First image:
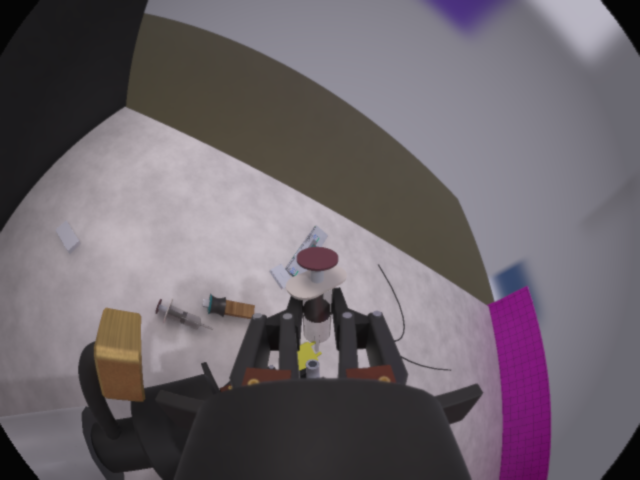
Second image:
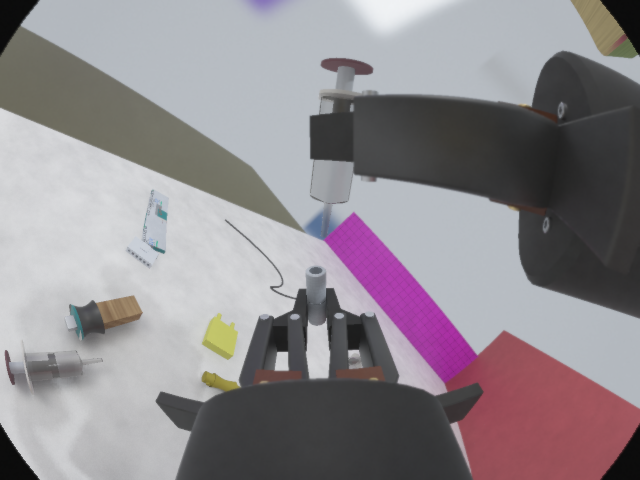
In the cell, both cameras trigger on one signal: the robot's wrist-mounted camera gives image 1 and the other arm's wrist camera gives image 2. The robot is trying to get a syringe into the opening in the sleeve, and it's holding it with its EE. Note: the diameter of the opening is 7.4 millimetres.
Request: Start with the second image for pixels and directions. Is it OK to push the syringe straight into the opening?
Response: Not yet. Tilt the syringe's rear end 7° to the left and 4° further from the camera, pivoting on its tip. Shift the syringe 4.6 mm to the left and 1.4 mm nearer to the camera. Then push it straight in.
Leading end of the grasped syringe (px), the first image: [316, 350]
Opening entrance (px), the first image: [312, 363]
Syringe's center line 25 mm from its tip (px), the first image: [316, 329]
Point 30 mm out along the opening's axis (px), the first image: [311, 338]
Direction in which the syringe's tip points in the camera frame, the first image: [-0.01, 0.89, 0.46]
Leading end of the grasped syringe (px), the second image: [323, 236]
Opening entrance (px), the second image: [315, 270]
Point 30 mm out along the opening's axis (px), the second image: [314, 219]
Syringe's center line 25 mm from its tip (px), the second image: [330, 189]
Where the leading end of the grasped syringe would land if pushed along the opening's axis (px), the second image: [324, 269]
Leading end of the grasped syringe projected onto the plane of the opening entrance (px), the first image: [317, 366]
